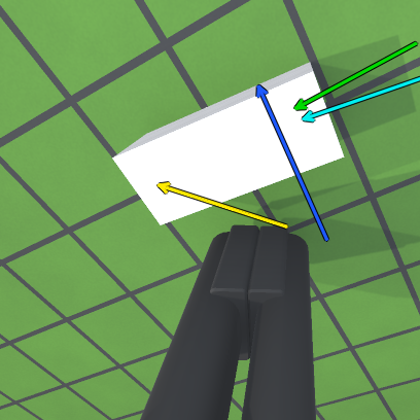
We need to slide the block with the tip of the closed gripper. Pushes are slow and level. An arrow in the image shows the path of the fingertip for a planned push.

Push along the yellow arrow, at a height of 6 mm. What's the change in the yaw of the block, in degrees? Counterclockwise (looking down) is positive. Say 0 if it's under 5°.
-28
